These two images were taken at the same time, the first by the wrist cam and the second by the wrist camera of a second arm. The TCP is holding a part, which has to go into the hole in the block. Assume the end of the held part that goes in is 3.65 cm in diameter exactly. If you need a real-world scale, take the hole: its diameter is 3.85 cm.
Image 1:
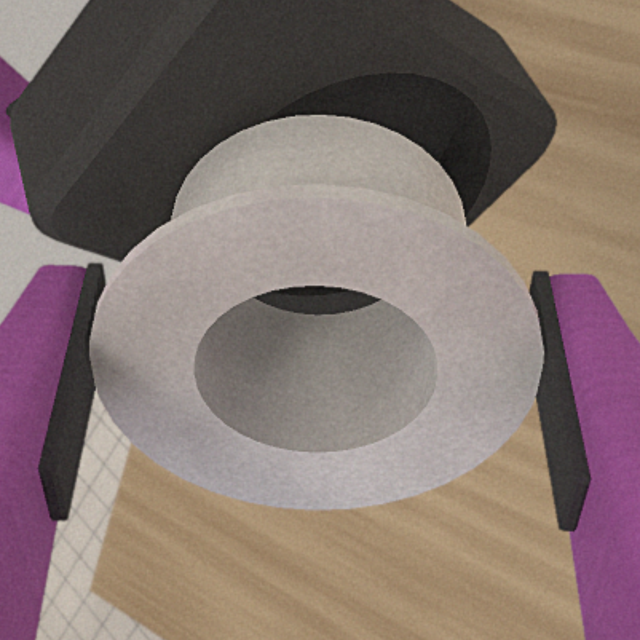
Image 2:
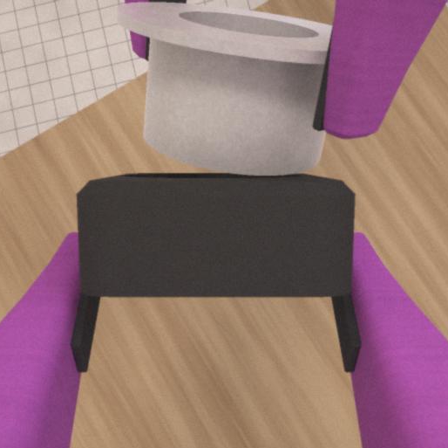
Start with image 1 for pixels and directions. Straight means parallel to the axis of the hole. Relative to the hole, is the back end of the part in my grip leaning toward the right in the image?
No
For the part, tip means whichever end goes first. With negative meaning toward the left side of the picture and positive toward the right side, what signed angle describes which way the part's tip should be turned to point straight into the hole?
-15°
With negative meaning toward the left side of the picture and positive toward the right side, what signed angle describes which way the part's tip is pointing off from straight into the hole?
+15°
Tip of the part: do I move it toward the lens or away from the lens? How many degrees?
Toward the lens, 12°
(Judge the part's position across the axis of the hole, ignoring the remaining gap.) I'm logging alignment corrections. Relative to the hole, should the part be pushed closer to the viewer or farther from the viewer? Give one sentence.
It should be pushed farther from the viewer.
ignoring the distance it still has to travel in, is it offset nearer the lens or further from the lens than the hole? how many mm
nearer the lens, 3.0 mm
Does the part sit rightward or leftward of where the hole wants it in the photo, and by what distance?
Leftward, 6.4 mm
